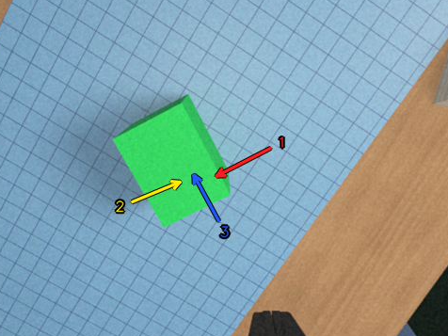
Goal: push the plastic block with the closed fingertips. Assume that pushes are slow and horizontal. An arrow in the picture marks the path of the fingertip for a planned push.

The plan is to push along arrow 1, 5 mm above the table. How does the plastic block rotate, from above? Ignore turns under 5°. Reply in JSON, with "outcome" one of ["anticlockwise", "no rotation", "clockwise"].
{"outcome": "clockwise"}
